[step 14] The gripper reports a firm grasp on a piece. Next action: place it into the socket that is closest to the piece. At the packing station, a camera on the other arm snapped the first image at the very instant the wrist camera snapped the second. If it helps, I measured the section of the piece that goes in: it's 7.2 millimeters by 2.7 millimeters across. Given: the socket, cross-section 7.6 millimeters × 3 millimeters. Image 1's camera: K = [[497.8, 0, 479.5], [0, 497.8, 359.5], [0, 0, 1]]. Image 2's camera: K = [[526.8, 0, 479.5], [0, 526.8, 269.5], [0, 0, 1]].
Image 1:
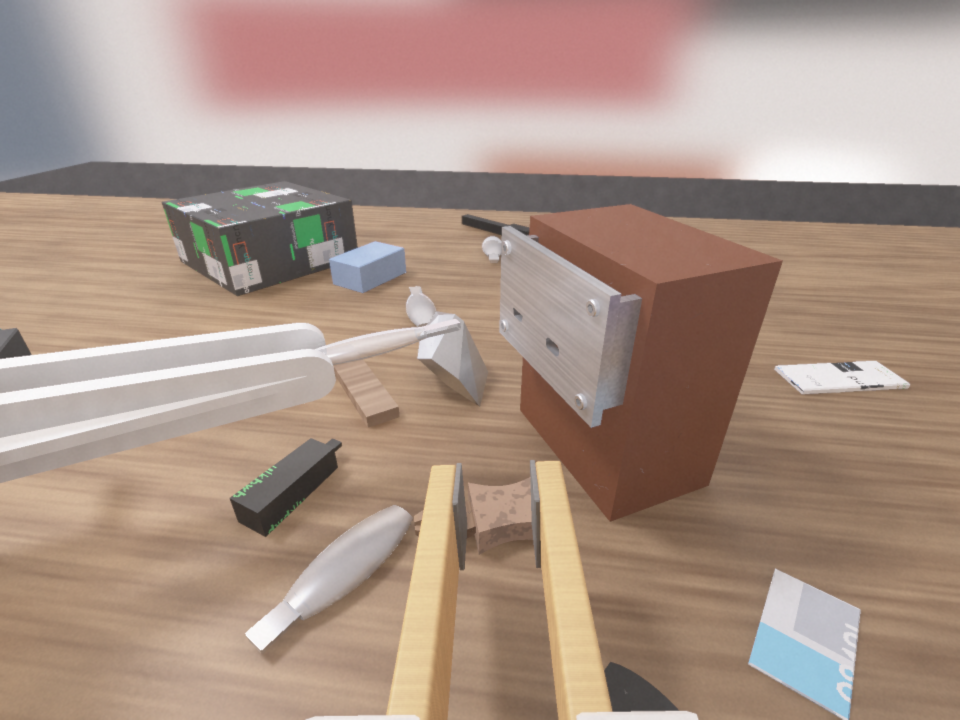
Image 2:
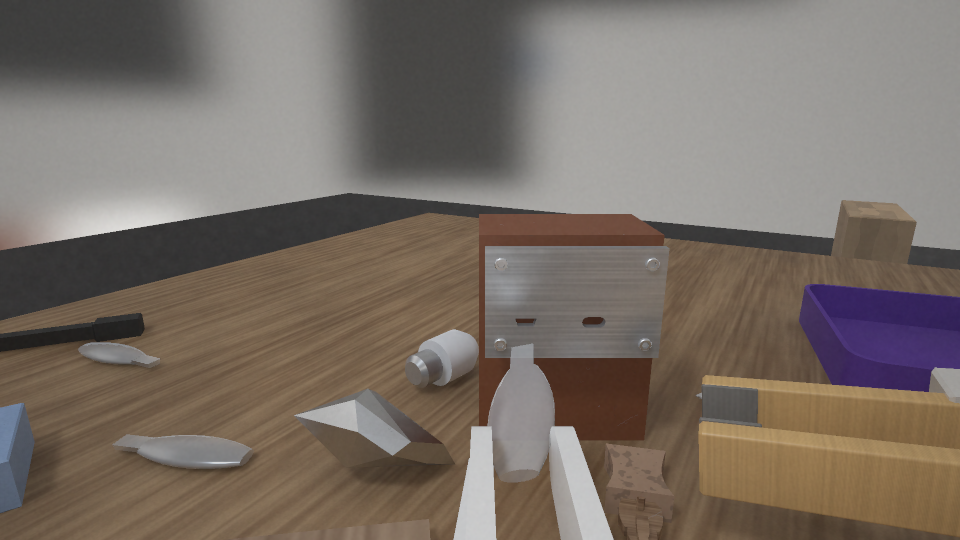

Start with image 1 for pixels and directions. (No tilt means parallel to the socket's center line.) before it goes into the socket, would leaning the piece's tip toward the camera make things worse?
yes

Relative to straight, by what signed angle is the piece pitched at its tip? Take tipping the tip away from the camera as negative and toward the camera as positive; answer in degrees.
+8°

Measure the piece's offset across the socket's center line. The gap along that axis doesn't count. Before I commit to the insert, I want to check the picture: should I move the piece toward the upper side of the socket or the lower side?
Move it toward the lower side in the picture.

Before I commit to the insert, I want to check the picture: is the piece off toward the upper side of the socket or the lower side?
It's off toward the upper side in the picture.

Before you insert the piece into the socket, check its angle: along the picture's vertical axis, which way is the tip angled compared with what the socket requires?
Up

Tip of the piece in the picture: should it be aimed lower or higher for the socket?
lower

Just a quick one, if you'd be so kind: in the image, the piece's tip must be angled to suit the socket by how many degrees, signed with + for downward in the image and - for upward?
+3°

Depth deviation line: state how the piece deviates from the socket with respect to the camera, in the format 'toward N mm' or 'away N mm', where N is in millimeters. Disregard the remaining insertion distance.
away 2.4 mm

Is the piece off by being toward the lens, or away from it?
Away from the lens, 2.4 mm.

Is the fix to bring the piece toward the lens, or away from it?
Toward the lens, 2.4 mm.
